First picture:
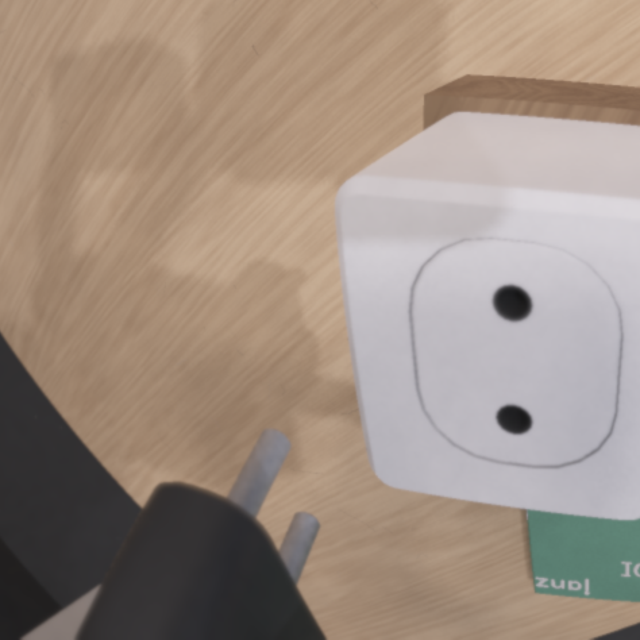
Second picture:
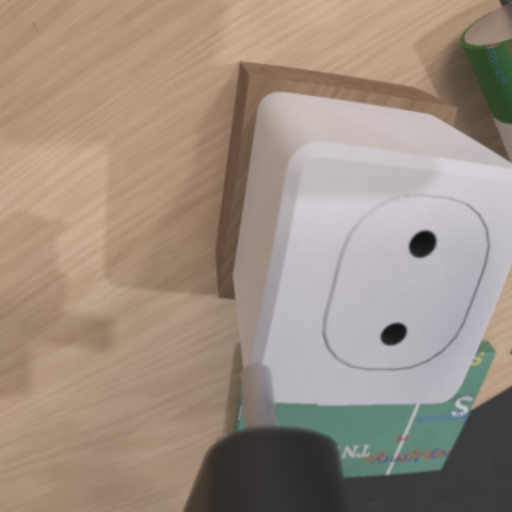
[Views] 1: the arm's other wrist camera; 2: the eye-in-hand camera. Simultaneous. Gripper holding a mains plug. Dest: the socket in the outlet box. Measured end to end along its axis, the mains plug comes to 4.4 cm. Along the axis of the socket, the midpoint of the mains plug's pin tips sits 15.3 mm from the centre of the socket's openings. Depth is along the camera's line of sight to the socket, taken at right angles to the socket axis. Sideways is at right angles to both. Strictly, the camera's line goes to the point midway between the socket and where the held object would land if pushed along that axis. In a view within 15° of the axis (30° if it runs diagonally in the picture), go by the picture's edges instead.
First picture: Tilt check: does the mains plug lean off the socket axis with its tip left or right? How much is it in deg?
6 deg left
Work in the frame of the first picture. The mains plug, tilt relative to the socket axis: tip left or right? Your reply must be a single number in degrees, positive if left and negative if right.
6
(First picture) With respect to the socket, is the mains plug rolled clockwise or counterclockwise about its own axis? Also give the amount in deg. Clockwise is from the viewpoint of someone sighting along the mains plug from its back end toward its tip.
4 deg clockwise
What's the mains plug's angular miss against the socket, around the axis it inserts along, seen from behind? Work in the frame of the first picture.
4 degrees clockwise
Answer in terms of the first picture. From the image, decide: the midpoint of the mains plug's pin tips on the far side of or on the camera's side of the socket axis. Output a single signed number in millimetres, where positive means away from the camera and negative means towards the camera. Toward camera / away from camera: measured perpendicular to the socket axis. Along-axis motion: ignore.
27
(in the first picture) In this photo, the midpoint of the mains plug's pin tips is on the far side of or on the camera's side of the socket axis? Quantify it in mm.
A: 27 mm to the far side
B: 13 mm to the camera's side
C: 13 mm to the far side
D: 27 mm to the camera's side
A
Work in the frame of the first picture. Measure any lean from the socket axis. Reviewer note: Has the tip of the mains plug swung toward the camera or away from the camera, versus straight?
The tip has swung 9° toward the camera.
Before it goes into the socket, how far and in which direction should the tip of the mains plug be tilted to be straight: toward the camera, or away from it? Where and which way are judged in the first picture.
9° away from the camera
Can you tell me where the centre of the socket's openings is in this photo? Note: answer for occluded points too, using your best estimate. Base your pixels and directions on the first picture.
[512, 364]
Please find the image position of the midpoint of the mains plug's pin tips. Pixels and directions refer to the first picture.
[293, 480]
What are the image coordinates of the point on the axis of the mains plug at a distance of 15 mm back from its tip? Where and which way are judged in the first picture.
[254, 567]
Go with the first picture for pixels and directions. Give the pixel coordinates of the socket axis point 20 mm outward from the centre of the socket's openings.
[476, 457]
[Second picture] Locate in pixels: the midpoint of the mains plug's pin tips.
[240, 407]
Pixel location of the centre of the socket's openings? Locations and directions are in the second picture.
[408, 291]
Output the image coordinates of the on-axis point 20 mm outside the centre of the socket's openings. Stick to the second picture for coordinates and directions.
[450, 359]
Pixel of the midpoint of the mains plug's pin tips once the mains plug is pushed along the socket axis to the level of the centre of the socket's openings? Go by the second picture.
[235, 349]
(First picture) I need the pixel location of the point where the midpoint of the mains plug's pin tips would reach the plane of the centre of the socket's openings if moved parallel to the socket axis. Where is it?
[335, 418]
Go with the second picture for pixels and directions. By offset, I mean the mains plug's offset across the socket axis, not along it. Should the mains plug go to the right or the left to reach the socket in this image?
The right
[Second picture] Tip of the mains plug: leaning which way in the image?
Right
